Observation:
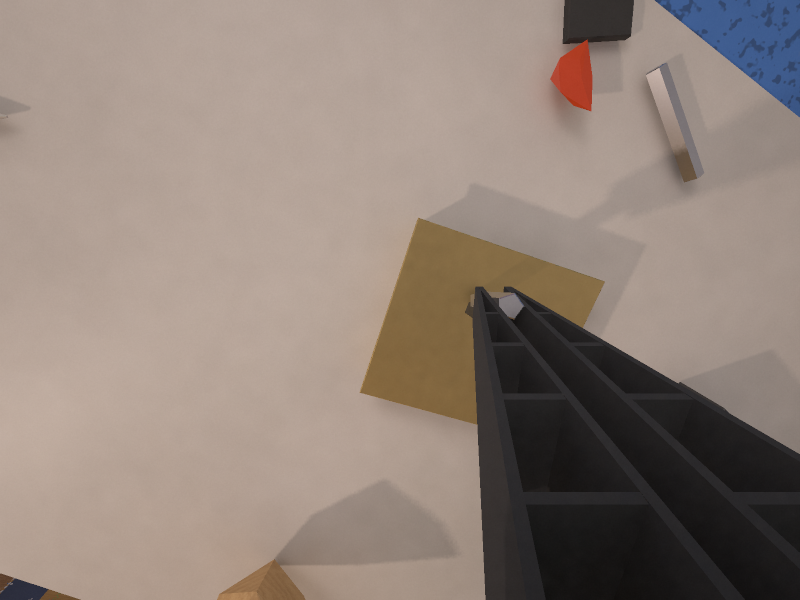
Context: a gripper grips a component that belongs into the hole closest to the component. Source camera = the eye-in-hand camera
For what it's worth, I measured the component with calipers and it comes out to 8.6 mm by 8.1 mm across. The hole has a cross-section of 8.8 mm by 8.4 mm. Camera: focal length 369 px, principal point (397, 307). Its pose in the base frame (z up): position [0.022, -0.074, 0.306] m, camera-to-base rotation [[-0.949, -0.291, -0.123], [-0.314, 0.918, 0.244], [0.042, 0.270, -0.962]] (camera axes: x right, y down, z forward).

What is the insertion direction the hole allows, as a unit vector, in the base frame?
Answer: [0.00, 0.00, -1.00]
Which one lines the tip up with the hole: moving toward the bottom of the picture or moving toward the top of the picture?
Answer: Down
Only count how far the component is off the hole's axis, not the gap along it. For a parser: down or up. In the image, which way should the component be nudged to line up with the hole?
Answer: down
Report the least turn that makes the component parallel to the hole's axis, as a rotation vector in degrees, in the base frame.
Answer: [-11, -8, 0]
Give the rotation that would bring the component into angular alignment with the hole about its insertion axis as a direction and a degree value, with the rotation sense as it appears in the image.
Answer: clockwise 18.4 deg
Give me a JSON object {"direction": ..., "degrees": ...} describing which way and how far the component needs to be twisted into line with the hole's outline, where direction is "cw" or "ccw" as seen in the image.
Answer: {"direction": "cw", "degrees": 18.4}
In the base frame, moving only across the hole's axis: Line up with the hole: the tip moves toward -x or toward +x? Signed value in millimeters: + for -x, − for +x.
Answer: 0.5
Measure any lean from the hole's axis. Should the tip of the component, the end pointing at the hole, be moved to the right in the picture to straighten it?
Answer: No
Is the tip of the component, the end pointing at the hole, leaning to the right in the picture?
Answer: Yes
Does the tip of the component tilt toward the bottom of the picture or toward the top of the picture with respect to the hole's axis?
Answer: Down
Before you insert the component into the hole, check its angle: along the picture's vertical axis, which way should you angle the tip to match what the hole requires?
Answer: Up
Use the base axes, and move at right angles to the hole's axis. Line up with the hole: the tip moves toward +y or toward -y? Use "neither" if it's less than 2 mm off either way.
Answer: +y
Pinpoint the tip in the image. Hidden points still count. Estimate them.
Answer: (478, 300)
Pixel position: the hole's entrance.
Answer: (474, 309)
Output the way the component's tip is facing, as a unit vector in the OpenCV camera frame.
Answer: [0.03, -0.05, 1.00]
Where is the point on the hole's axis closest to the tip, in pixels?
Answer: (475, 311)
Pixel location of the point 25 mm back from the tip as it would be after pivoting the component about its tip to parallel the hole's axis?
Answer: (494, 316)
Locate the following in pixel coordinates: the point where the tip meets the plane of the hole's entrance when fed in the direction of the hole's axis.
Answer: (477, 299)
